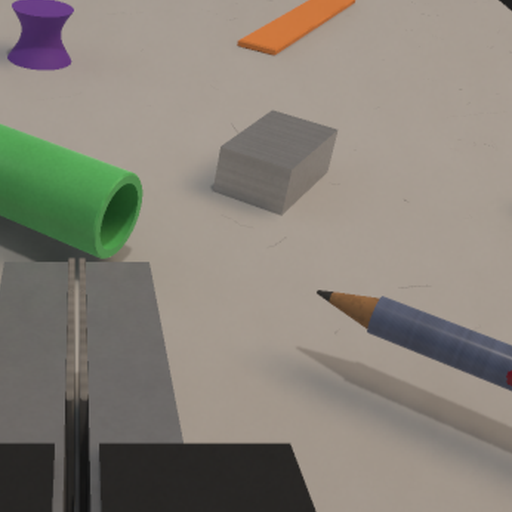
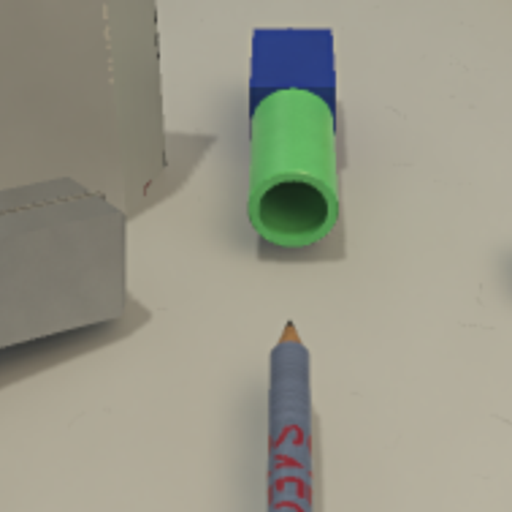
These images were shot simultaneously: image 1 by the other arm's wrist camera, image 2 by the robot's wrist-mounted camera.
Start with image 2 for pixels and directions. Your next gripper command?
It's lined up and straight, so guide it straight in.
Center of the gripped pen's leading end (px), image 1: [317, 291]
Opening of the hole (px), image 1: [119, 216]
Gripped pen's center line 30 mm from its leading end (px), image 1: [488, 358]
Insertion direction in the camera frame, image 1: [-0.82, -0.34, 0.46]
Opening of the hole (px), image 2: [293, 210]
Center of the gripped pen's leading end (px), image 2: [289, 322]
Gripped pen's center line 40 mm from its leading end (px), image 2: [289, 467]
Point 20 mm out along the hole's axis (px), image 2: [293, 260]
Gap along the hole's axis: 42.9 mm
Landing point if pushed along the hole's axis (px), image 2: [289, 205]
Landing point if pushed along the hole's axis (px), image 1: [118, 212]

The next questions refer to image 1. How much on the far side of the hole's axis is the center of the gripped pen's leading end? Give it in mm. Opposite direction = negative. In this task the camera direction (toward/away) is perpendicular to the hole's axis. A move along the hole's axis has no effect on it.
-1.2

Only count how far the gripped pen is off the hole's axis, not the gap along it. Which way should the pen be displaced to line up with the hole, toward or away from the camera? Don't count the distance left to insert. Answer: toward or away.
away
